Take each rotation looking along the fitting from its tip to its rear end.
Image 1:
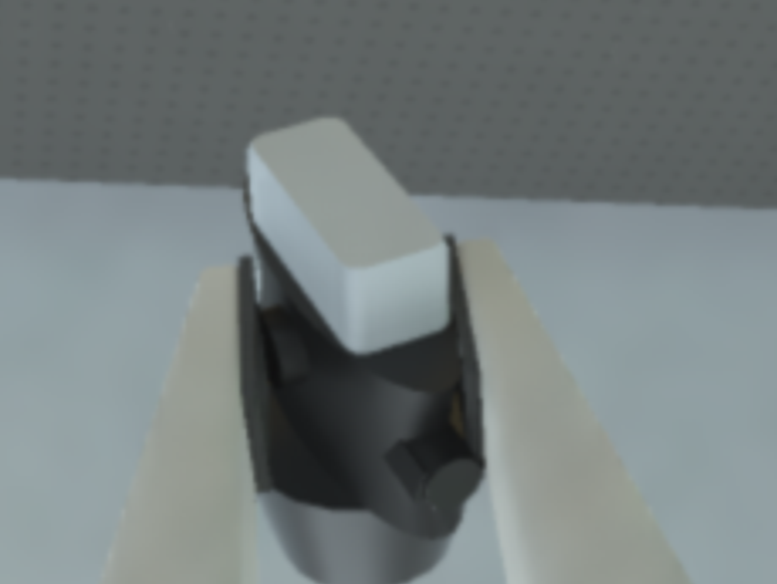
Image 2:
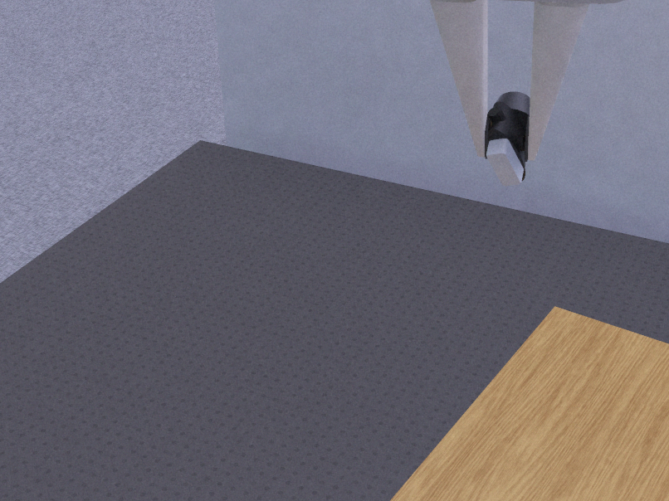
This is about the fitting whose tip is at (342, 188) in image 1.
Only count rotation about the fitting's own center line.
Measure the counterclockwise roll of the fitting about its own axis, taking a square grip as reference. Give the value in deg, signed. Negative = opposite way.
21
